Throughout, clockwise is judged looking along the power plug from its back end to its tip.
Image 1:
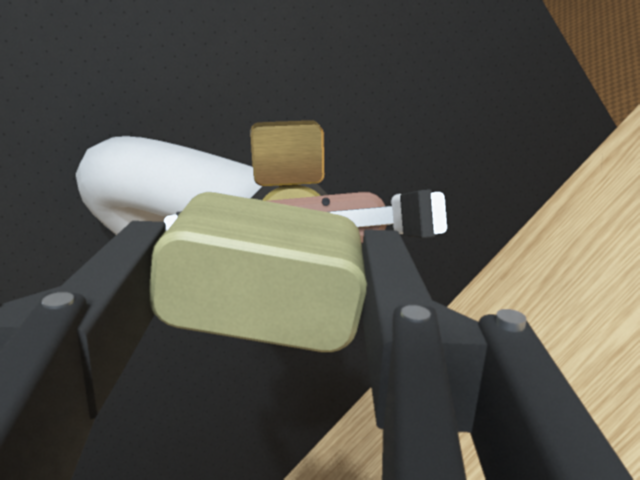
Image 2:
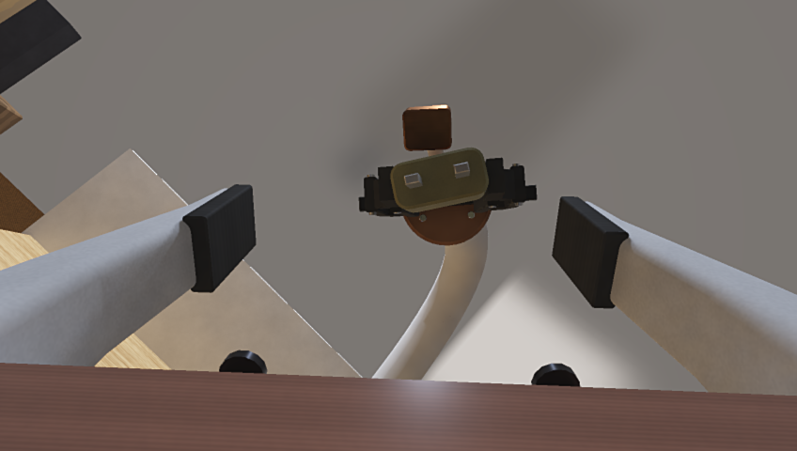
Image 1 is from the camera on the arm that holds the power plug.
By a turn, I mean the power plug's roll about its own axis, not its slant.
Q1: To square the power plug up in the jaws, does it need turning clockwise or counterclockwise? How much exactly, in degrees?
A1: counterclockwise, 8 degrees
